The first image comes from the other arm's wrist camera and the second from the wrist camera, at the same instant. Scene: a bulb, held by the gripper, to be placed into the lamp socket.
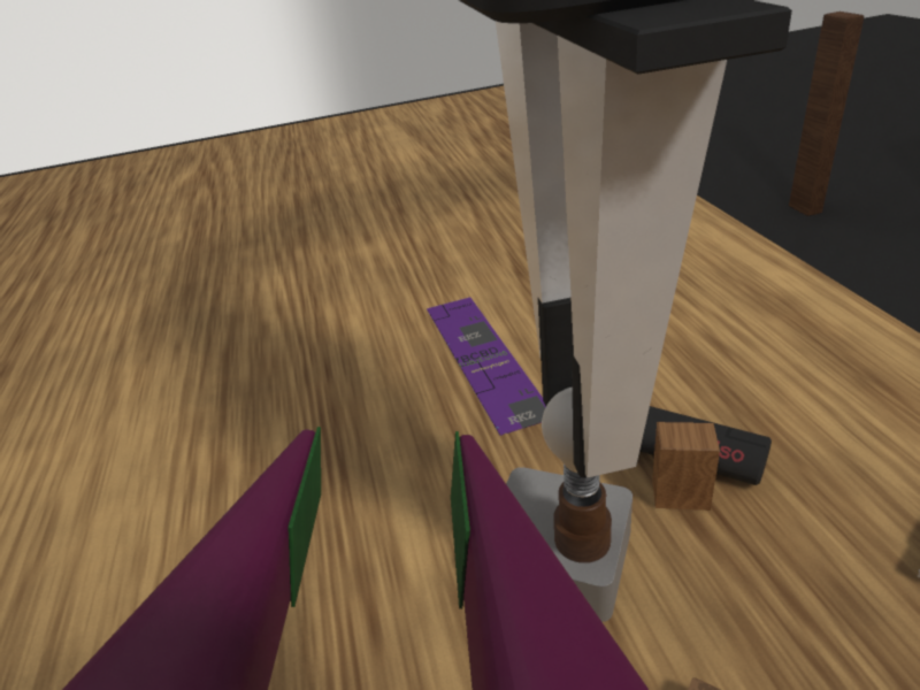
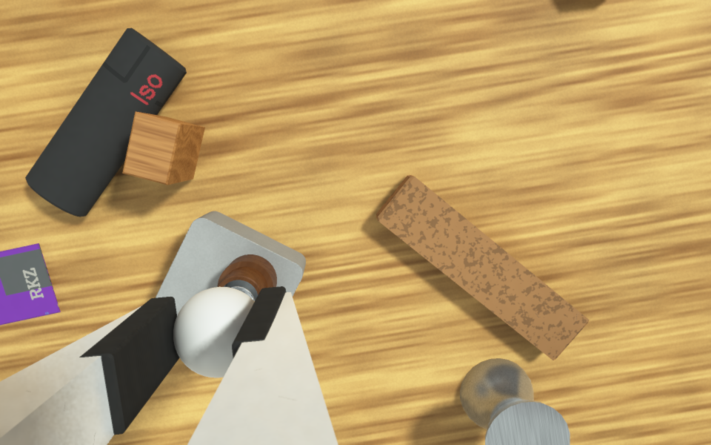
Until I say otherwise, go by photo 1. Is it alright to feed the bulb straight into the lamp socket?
Yes. It's lined up and straight, so guide it straight in.
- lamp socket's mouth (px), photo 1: (582,492)
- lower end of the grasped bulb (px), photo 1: (581,484)
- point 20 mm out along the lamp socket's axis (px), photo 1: (581,449)
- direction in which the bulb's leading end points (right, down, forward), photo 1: [0.11, 0.82, 0.57]
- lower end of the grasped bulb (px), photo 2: (237,303)
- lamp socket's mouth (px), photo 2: (238,298)
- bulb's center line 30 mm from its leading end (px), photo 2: (217,335)
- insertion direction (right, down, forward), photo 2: [-0.04, -0.15, 0.99]
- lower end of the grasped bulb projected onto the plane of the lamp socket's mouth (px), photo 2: (239,299)
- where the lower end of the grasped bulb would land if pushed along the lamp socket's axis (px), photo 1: (581,492)
